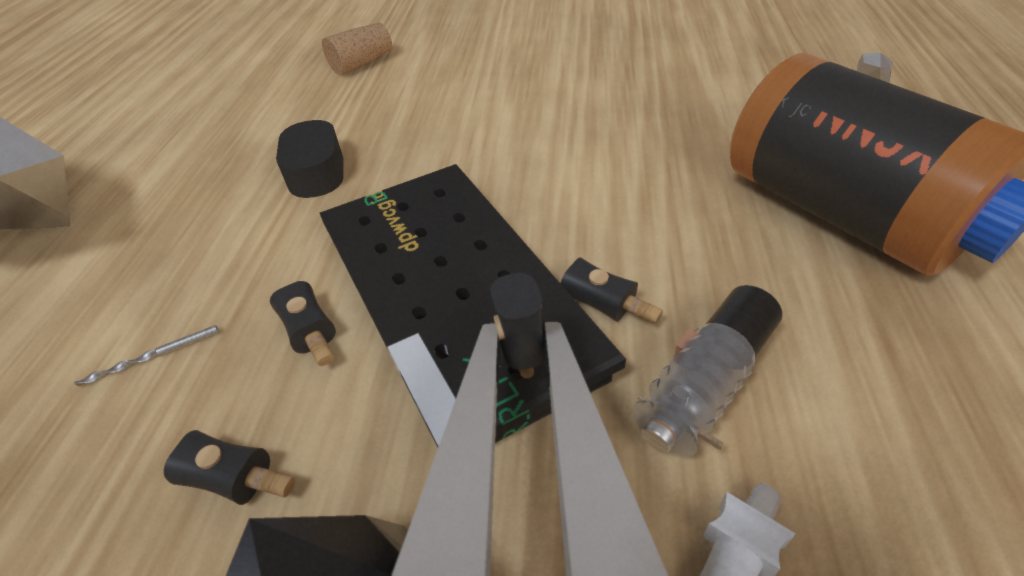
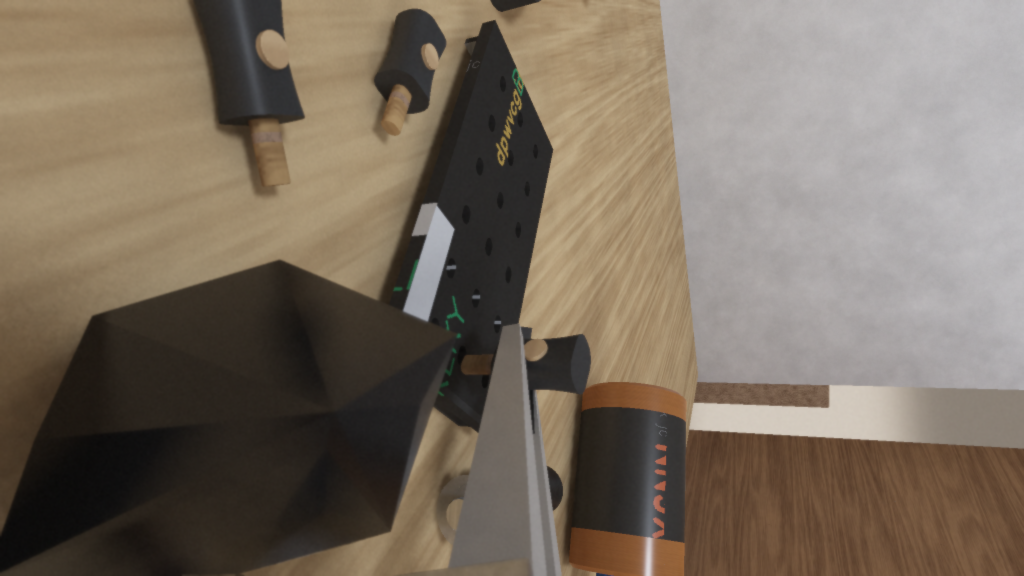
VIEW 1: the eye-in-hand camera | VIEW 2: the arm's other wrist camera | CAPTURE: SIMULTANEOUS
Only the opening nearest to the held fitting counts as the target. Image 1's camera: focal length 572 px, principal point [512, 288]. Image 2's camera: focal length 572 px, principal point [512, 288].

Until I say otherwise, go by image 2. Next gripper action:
Swing the held fitting's rear end 2 degrees away from the camera, pivoting on its tip. Twist it 15 degrees counterclockwise, as seen from its rear end. Shift the held fitting 2.8 mm up in the image and 2.1 mm towards the camera. Then guide it straight in.

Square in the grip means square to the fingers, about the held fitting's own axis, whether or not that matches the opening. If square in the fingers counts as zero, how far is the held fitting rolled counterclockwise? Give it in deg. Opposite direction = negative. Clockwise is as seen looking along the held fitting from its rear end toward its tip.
13

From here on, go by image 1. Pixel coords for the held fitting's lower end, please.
[526, 370]

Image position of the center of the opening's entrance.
[516, 371]

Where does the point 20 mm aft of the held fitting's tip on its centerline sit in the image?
[521, 335]

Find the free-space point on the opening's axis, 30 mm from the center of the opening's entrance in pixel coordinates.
[511, 314]

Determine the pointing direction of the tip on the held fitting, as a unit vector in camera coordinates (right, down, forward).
[0.10, 0.67, 0.74]

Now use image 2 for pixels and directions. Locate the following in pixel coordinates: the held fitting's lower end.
[465, 364]

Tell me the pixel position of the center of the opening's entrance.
[461, 355]

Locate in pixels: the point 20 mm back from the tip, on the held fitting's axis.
[521, 364]

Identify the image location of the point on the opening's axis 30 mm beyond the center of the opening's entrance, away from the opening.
[549, 356]

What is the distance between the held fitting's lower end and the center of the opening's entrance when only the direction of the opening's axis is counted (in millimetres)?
0.3

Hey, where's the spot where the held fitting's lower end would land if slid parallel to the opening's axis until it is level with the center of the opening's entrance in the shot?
[464, 364]

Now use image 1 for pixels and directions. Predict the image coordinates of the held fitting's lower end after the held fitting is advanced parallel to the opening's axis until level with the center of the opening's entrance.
[526, 371]

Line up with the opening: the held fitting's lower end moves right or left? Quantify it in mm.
3.5 mm left

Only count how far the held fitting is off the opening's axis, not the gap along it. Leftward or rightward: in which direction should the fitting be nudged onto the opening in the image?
Leftward
